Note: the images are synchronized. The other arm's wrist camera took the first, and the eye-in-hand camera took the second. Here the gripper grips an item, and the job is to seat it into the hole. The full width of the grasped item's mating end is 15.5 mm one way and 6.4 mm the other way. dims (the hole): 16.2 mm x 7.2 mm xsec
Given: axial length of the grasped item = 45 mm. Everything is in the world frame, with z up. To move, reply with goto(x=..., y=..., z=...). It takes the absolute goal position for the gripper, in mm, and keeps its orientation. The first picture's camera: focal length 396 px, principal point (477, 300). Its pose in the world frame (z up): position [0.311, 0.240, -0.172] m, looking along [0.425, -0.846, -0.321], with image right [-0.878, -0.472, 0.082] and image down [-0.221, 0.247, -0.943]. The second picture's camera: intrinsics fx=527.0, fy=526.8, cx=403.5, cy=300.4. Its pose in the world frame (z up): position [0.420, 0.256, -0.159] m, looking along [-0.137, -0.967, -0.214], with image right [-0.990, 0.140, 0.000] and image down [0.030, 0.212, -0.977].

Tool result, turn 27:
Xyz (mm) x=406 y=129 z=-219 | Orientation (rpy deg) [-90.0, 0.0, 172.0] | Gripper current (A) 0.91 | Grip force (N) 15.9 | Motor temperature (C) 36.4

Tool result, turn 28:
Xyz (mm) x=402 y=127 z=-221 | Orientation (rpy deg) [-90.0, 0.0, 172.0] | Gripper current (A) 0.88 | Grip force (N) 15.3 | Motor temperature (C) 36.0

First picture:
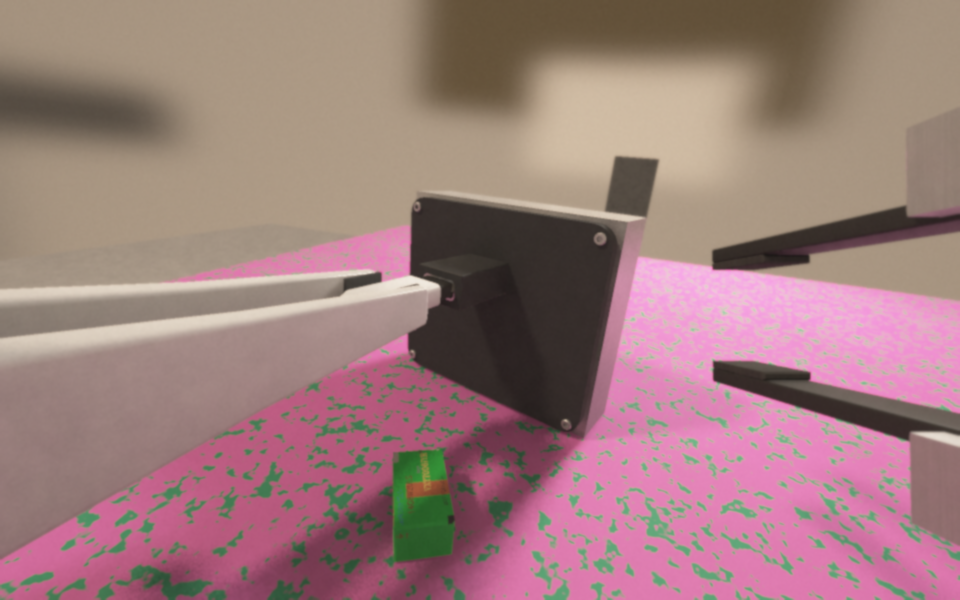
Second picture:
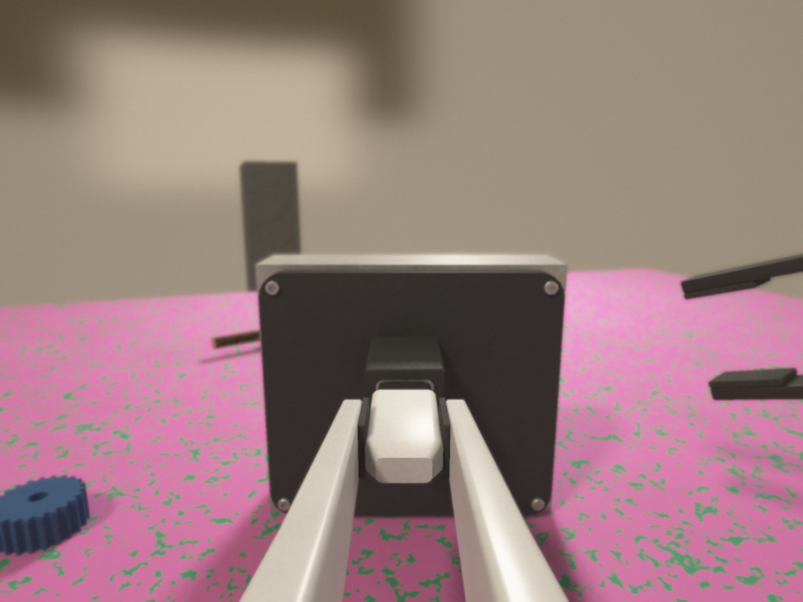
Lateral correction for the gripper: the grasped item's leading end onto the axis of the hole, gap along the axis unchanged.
goto(x=402, y=127, z=-221)
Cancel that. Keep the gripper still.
goto(x=402, y=127, z=-221)
